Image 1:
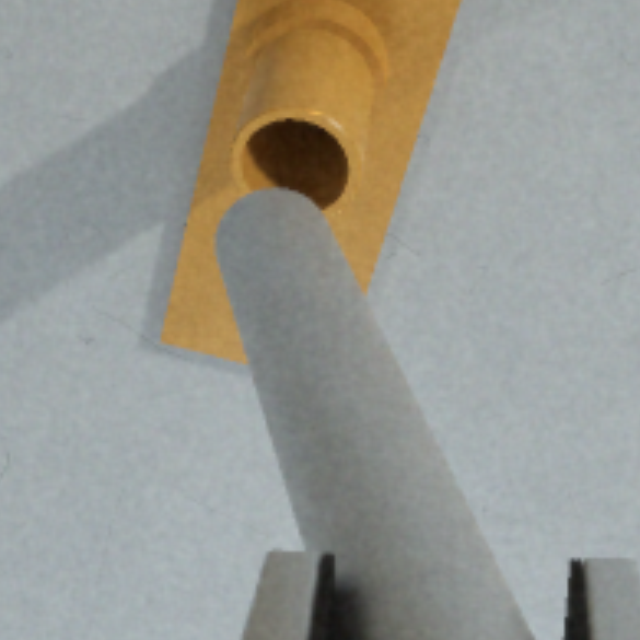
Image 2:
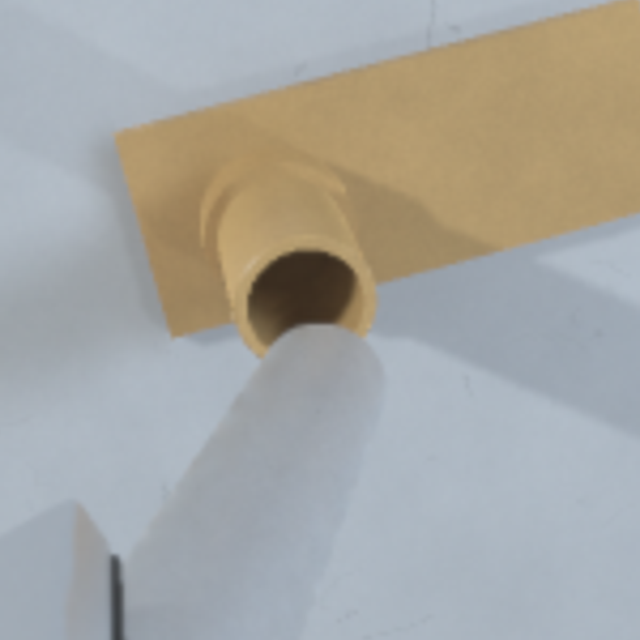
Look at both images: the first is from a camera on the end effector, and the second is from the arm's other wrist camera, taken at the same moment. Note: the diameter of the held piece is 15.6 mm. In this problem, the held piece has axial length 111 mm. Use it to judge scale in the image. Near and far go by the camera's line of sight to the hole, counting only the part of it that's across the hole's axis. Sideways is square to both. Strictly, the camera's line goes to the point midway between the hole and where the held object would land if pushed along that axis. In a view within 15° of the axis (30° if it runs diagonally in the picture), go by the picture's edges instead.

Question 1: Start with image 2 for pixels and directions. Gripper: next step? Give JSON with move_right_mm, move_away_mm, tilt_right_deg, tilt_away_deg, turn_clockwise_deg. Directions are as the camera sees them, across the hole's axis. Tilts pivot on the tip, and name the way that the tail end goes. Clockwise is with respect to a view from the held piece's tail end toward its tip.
{"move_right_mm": 1.4, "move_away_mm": -0.6, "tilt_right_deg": 12, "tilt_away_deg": 13, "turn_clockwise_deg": 0}

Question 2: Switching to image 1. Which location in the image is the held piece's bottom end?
(273, 243)

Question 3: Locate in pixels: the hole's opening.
(295, 168)

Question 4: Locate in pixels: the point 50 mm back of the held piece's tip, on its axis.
(340, 412)

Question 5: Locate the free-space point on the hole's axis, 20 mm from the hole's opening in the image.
(279, 238)

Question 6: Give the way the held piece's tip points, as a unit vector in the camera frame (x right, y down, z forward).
[-0.27, -0.46, 0.84]

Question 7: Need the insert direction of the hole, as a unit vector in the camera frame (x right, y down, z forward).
[0.00, -0.62, 0.79]

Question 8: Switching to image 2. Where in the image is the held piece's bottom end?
(322, 386)

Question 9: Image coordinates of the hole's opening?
(305, 305)

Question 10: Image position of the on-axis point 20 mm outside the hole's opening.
(327, 365)

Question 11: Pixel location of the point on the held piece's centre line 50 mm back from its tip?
(244, 538)

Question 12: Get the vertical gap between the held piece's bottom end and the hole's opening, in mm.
24.0 mm

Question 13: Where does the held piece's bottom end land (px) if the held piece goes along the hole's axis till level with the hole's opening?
(297, 312)

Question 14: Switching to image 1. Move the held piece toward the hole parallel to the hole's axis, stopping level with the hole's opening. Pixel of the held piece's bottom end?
(292, 158)
